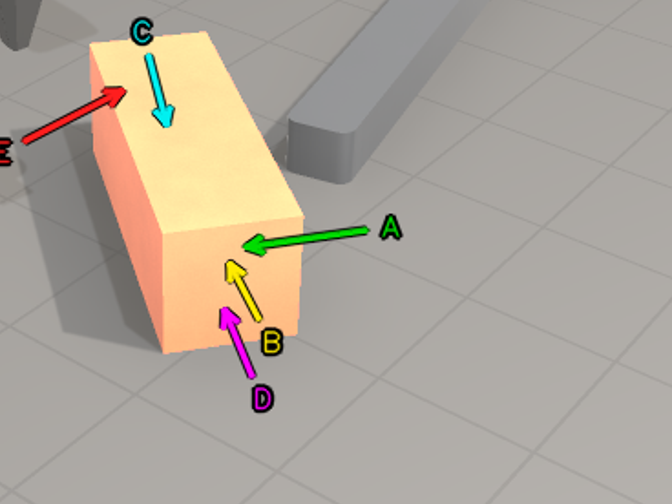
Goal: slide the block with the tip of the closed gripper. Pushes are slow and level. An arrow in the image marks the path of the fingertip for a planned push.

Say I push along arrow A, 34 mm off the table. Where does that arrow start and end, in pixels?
From [365, 230] to [246, 246]

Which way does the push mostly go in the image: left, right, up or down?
left

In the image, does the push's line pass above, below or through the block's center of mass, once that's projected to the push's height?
Below it

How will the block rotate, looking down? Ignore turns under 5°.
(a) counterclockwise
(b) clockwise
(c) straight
b
